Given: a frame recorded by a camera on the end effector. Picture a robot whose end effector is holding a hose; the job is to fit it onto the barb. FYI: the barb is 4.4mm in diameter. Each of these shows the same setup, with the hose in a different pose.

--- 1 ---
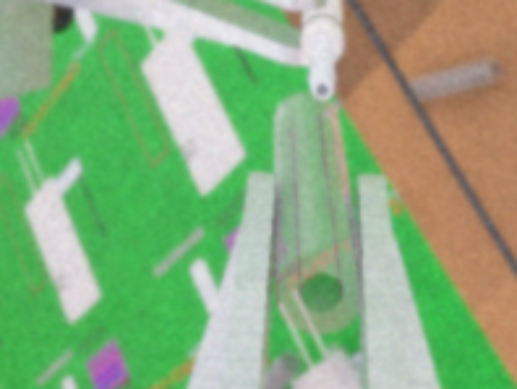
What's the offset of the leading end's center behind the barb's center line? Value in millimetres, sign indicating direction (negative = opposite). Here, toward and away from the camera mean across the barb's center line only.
-0.1

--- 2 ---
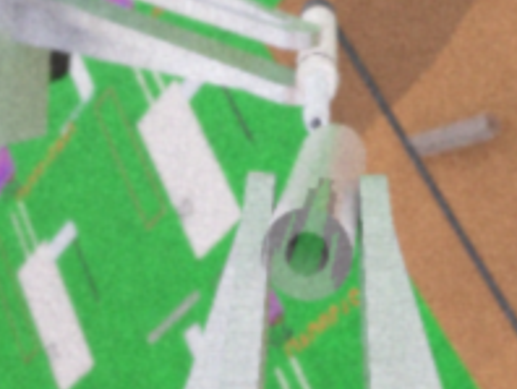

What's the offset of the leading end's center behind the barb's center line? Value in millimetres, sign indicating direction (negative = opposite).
-0.2

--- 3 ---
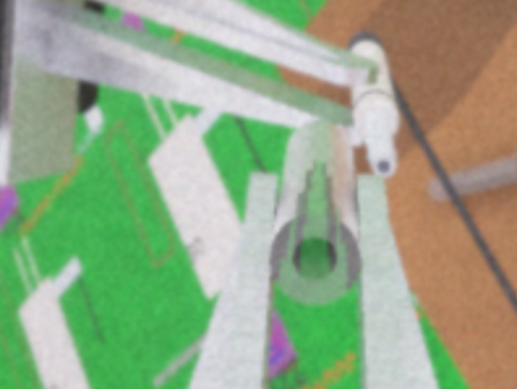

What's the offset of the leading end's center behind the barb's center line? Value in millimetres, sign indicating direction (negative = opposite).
-4.4

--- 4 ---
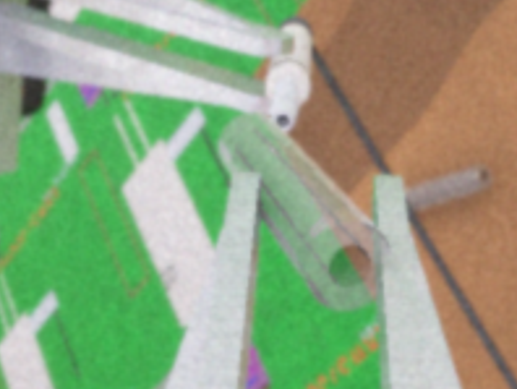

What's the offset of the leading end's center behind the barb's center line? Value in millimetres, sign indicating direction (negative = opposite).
2.2

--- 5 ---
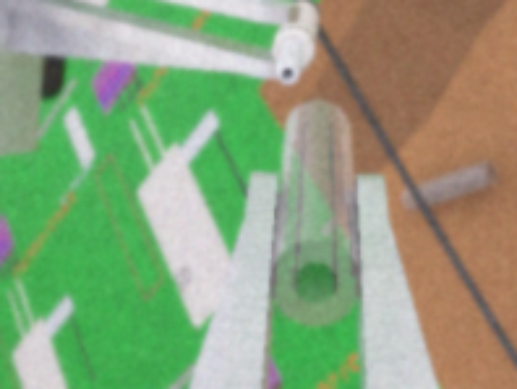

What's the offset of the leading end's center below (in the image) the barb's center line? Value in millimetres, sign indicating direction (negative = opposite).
5.0

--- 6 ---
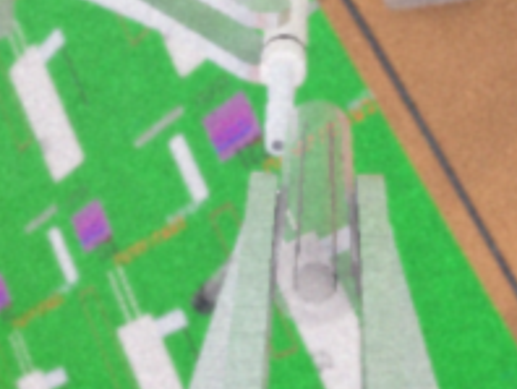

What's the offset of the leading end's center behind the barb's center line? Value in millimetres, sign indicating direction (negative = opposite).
-4.3

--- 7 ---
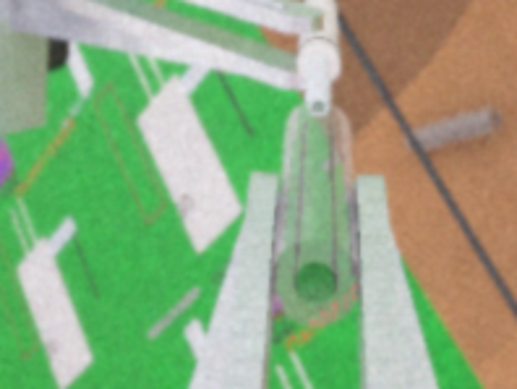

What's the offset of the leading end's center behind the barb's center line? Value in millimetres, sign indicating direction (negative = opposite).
0.0

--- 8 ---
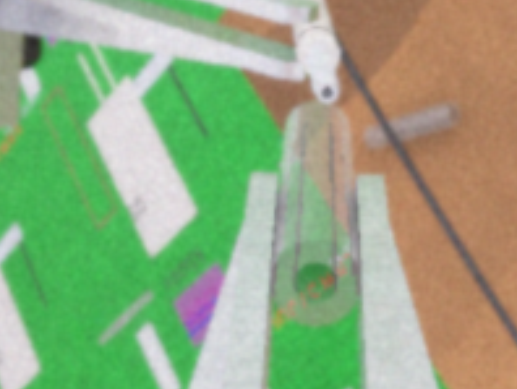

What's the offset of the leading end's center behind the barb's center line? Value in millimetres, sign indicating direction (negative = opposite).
0.9
